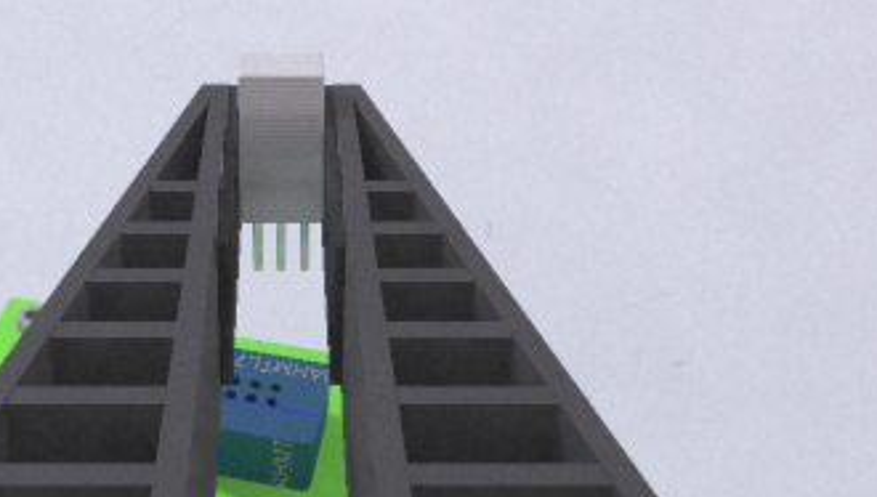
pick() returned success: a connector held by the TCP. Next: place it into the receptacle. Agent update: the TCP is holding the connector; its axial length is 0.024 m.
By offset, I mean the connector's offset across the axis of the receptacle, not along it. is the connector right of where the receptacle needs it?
yes
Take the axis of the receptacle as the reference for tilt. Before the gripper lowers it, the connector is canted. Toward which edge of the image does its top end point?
Left
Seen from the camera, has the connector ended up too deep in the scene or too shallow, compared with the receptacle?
Too shallow
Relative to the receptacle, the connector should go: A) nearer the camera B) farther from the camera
B
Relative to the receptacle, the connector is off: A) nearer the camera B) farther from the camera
A
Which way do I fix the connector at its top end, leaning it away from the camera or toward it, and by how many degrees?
Toward the camera, 4.3°
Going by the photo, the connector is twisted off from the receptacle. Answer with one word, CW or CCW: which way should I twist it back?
CW
